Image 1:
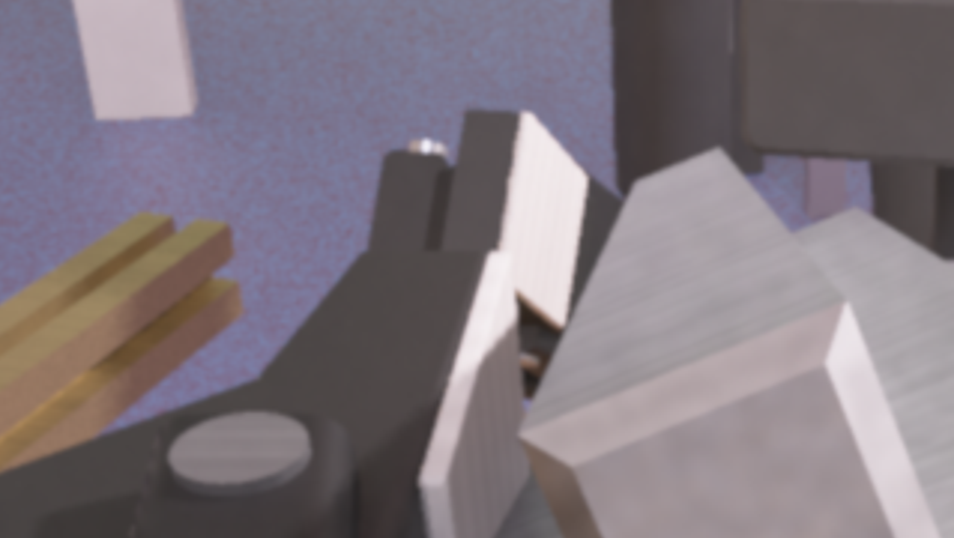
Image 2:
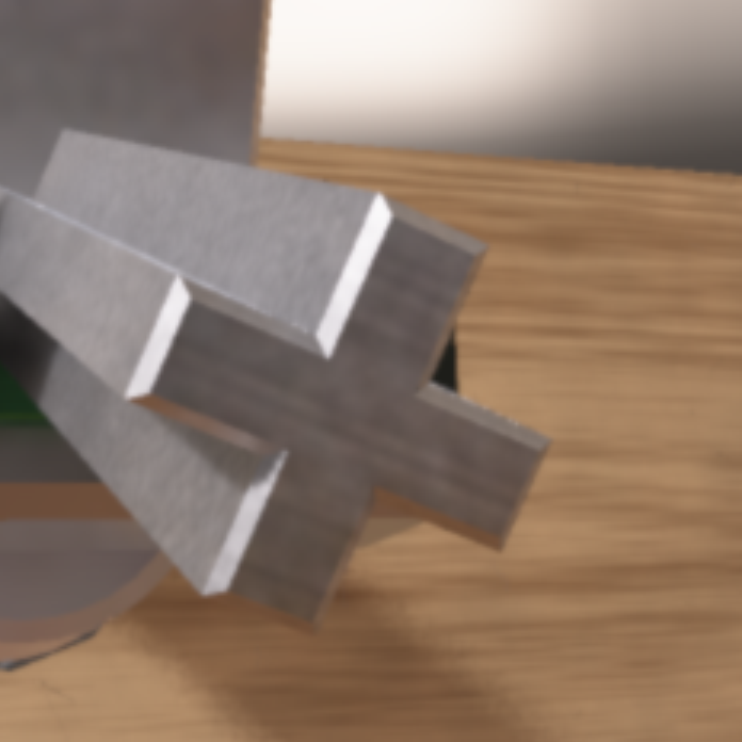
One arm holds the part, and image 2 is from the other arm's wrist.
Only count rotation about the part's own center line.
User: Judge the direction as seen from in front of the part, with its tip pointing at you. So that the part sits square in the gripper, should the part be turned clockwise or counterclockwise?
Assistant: counterclockwise
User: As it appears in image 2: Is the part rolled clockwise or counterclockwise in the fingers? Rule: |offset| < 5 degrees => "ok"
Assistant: clockwise
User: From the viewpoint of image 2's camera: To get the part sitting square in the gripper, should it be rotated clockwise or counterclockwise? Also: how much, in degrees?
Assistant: counterclockwise, 22 degrees
